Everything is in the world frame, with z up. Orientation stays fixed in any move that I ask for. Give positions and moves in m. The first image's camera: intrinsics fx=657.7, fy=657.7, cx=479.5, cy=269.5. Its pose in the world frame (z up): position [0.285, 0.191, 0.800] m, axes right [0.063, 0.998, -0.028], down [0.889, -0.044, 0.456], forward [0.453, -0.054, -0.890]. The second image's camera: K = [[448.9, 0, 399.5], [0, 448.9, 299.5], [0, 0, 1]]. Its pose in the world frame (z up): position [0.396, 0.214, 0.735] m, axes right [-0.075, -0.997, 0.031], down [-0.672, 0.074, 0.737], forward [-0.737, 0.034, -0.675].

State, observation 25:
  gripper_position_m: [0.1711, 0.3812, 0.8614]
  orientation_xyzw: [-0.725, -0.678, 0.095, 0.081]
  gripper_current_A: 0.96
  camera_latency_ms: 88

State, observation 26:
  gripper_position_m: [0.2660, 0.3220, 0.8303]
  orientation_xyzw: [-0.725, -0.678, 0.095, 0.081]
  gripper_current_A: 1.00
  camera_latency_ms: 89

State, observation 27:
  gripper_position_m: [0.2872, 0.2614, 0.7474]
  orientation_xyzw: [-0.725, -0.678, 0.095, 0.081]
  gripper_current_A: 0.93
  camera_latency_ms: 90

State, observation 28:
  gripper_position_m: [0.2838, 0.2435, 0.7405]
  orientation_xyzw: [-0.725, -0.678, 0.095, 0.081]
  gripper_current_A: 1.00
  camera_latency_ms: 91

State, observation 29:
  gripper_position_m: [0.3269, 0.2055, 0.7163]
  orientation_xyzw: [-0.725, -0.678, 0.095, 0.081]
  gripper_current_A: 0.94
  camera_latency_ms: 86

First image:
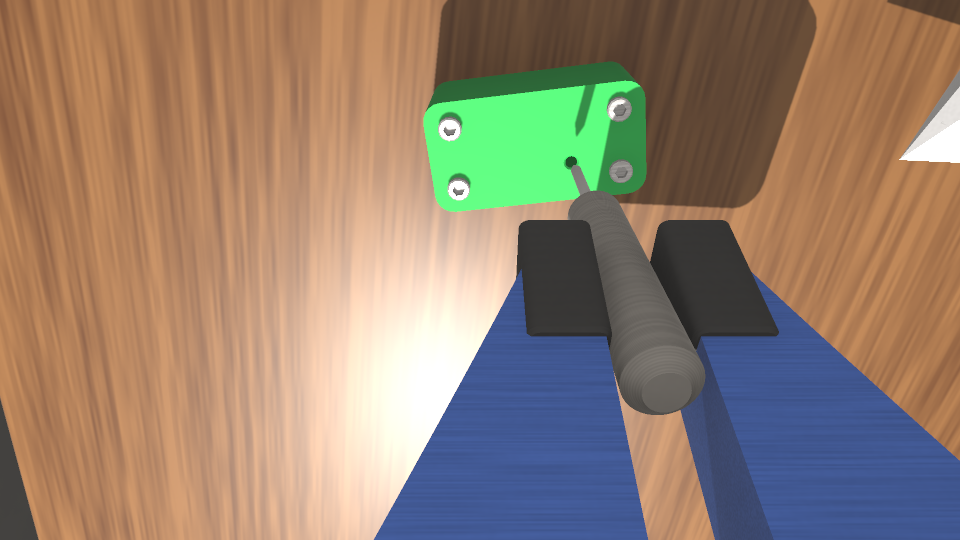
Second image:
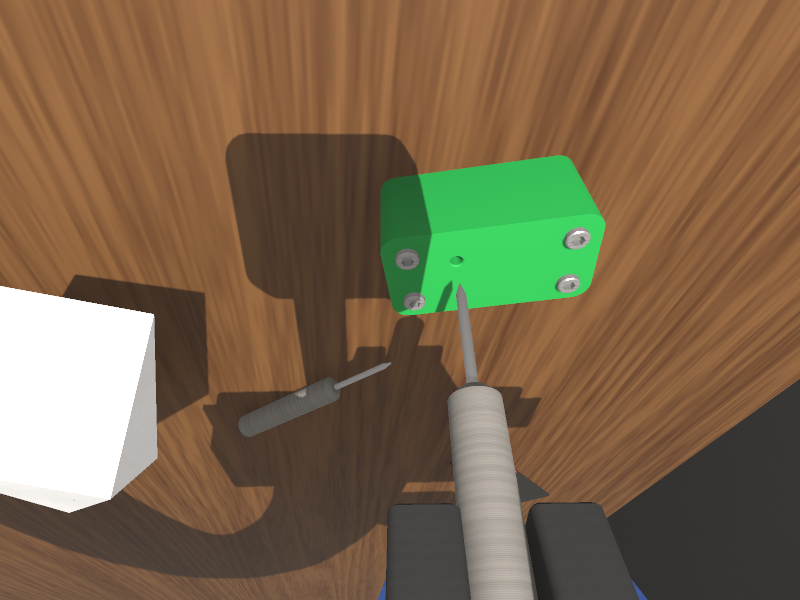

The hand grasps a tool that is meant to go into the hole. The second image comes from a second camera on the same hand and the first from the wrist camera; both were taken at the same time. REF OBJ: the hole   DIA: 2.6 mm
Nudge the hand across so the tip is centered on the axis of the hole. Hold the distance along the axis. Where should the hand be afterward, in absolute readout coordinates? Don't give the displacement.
[0.3281, 0.2055, 0.7163]
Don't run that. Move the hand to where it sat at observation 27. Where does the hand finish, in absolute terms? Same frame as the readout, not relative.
[0.2872, 0.2614, 0.7474]
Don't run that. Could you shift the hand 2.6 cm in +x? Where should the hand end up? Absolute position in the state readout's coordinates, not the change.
[0.3529, 0.2055, 0.7163]
